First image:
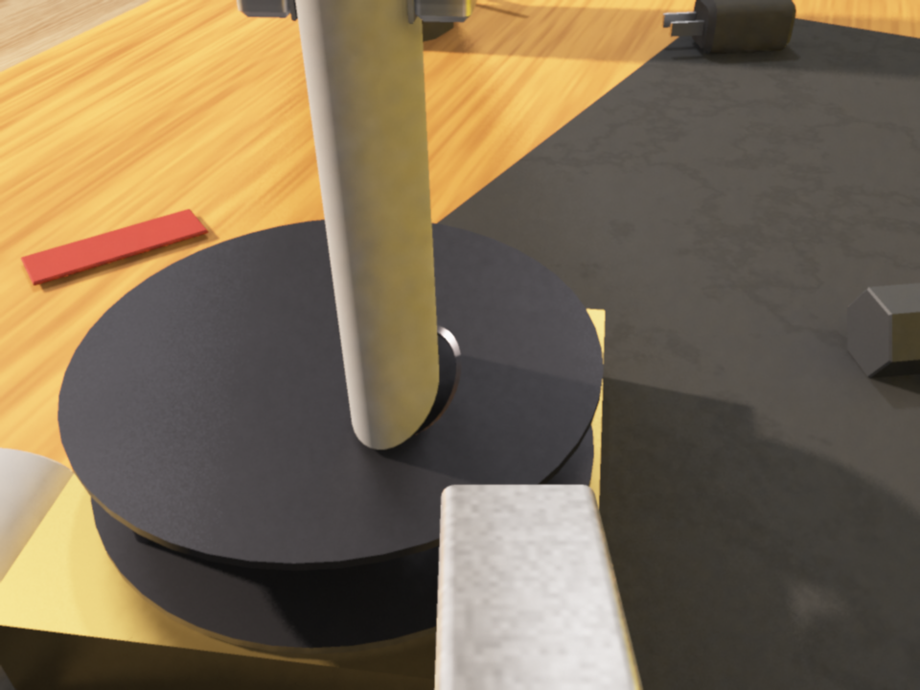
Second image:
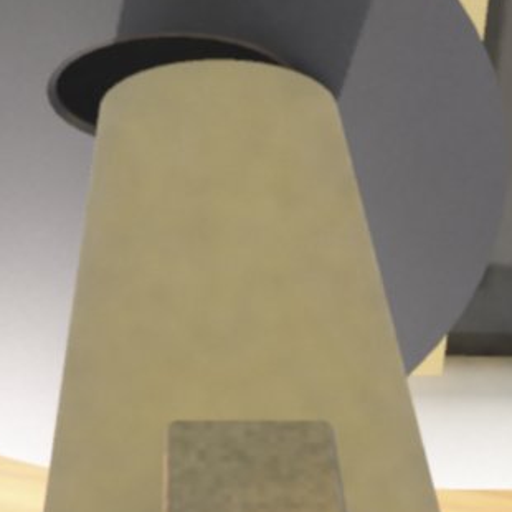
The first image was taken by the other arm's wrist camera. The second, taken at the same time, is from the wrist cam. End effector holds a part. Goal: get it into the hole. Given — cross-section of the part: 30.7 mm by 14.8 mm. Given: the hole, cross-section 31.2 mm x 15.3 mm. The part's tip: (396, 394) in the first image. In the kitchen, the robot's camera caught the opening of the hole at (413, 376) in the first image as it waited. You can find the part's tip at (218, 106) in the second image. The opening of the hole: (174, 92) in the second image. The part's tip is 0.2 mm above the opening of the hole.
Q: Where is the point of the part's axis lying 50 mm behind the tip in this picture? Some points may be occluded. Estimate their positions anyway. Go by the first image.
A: (373, 136)

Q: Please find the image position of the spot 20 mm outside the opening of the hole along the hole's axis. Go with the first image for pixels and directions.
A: (408, 287)

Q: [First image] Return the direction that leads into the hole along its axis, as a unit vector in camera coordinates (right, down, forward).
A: [0.02, 0.79, 0.61]

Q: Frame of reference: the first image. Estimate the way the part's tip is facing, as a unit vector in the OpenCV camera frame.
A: [0.02, 0.79, 0.61]

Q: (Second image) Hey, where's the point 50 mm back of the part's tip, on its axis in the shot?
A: (233, 386)

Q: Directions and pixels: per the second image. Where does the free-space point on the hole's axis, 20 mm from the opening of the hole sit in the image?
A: (172, 176)

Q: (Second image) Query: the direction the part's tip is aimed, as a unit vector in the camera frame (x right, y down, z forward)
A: [0.00, -0.41, 0.91]

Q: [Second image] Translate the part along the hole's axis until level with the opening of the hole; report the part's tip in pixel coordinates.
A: (218, 105)

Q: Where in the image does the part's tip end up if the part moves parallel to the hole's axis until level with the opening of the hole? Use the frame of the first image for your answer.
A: (396, 395)

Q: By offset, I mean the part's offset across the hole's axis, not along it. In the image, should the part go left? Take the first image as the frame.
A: No

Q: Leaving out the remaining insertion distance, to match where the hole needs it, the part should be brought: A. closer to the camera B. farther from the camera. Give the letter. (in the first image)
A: B

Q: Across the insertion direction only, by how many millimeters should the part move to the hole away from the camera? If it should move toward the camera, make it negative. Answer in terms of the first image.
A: +5.1 mm

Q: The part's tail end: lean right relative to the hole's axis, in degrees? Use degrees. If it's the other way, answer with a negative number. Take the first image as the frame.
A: 0

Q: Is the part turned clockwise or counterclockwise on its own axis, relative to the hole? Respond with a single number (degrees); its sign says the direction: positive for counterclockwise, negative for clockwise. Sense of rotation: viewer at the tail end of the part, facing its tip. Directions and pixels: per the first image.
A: 0

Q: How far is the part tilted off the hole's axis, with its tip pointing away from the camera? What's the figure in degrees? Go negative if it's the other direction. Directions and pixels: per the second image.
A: 0

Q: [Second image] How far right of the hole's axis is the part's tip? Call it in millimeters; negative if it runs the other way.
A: +5.7

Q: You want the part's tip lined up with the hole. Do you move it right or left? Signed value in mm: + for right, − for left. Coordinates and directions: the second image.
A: -5.7
